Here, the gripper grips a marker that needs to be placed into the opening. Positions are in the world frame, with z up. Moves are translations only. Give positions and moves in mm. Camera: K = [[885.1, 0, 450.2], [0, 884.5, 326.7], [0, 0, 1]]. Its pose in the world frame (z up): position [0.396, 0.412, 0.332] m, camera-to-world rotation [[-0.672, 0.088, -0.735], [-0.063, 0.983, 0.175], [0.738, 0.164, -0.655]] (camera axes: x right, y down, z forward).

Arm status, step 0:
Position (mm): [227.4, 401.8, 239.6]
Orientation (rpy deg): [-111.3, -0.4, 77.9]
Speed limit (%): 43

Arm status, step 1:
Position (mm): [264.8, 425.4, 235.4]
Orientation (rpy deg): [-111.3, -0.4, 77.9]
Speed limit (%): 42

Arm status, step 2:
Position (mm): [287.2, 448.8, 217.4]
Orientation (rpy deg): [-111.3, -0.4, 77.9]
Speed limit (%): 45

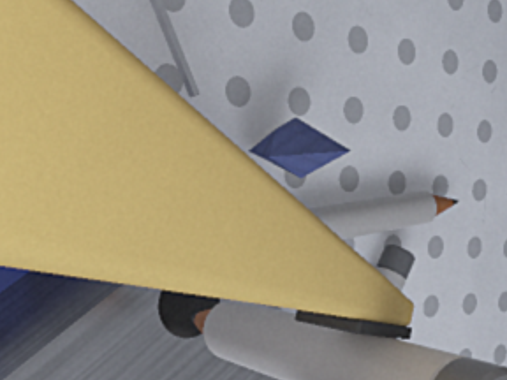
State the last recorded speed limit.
45%
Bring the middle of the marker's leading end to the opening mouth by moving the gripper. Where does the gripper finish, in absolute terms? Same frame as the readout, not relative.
[280.2, 447.9, 204.5]
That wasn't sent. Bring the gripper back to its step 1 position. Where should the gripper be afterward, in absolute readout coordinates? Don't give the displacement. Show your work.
Now at [287.2, 448.8, 217.4]
Move by [-22.4, -23.4, 18.0]
x: 287.2 - 22.4 = 264.8
y: 448.8 - 23.4 = 425.4
z: 217.4 + 18.0 = 235.4
So: [264.8, 425.4, 235.4]
